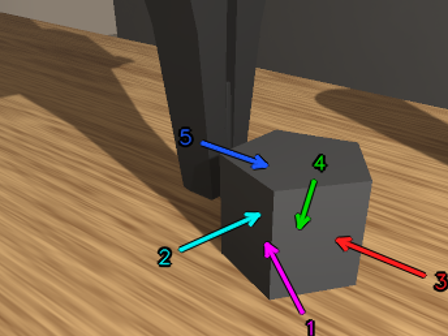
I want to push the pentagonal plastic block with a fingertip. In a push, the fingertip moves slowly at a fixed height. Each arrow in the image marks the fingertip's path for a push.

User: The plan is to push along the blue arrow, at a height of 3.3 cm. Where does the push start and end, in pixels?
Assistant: From (202, 143) to (265, 165)

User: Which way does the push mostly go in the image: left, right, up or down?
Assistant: right

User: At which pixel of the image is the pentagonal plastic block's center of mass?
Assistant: (296, 209)

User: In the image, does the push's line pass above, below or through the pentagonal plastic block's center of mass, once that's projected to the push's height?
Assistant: Through it

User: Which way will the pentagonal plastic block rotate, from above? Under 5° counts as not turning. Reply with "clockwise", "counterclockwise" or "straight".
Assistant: straight
